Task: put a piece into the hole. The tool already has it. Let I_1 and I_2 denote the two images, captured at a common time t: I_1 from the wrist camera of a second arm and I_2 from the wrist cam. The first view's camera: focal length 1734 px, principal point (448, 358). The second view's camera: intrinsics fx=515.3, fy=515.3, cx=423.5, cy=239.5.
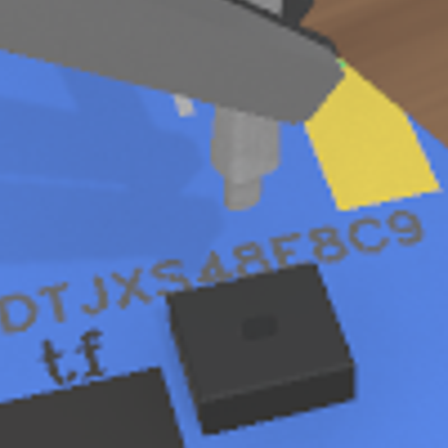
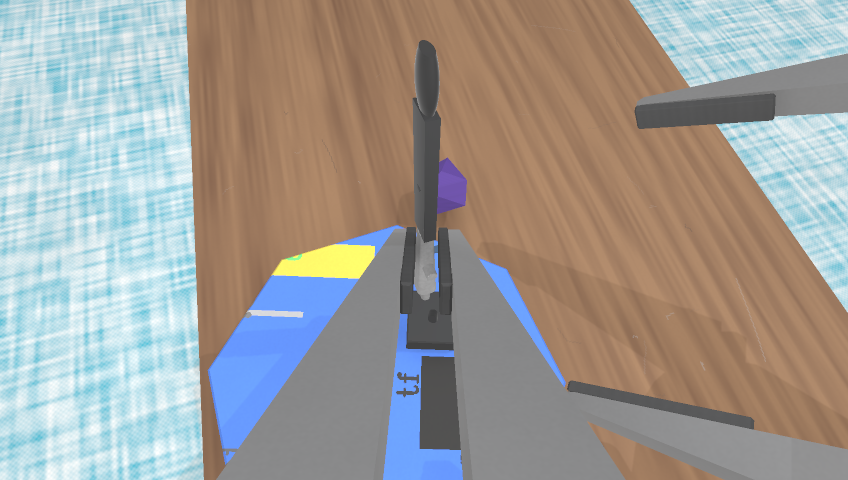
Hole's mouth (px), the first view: (259, 327)
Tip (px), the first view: (242, 201)
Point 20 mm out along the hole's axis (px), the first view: (250, 194)
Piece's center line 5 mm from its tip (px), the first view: (244, 162)
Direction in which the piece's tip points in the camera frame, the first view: [-0.13, 0.68, 0.72]
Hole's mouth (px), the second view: (432, 316)
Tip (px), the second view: (424, 294)
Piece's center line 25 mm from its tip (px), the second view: (425, 239)
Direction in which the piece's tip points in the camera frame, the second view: [-0.01, 0.60, 0.80]
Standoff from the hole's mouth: 15.8 mm
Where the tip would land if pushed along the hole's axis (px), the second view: (421, 316)
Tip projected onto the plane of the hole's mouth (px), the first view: (249, 304)

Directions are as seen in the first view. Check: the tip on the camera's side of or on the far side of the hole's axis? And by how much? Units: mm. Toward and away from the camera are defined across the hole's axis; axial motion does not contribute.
Far side, 3.3 mm

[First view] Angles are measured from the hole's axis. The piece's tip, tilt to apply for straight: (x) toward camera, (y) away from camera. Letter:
y

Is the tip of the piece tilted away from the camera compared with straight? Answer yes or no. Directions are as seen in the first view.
no

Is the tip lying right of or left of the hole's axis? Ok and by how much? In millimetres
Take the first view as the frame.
Left, 0.9 mm

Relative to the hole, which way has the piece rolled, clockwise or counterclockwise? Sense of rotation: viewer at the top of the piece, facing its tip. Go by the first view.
Counterclockwise

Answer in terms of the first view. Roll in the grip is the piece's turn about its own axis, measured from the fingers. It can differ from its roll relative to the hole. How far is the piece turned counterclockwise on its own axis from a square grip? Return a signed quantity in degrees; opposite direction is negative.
20

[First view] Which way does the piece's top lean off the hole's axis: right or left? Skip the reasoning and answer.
Right

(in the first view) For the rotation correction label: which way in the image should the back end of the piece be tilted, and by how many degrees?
Left, 6°

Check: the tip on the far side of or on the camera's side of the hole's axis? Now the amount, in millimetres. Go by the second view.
Camera's side, 0.6 mm

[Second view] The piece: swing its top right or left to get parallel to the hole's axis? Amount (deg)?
Right, 4 degrees
